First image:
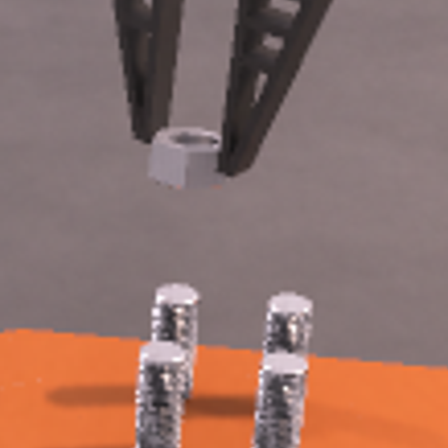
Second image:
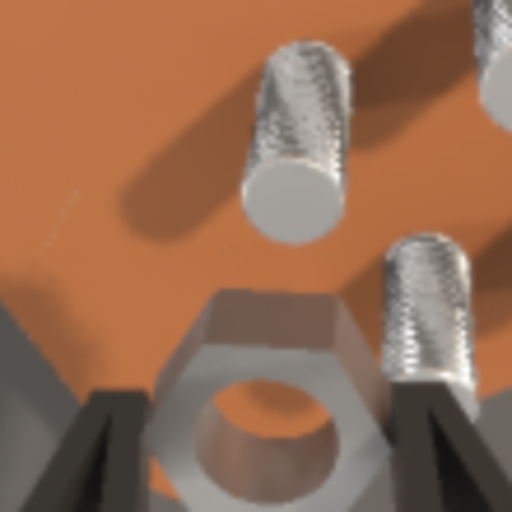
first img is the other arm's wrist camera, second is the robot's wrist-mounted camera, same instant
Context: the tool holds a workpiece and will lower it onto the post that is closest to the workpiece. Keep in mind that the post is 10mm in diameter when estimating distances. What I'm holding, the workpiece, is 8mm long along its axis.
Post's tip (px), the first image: (177, 293)
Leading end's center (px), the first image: (188, 178)
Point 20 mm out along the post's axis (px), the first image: (182, 210)
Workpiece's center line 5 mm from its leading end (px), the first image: (190, 155)
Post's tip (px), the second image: (292, 203)
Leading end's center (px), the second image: (275, 380)
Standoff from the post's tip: 27 mm
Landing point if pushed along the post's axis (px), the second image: (297, 196)
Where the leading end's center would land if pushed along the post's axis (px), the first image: (180, 293)

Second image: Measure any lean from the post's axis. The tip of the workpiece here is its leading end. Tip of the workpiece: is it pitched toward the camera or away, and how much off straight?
Away, 6°

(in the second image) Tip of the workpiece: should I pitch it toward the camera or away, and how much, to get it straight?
Toward, 6°

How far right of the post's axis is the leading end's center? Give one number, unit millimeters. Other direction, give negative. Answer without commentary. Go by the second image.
0

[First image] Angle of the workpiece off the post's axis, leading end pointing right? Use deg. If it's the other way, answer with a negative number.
-3

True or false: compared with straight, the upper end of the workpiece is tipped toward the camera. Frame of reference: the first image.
False
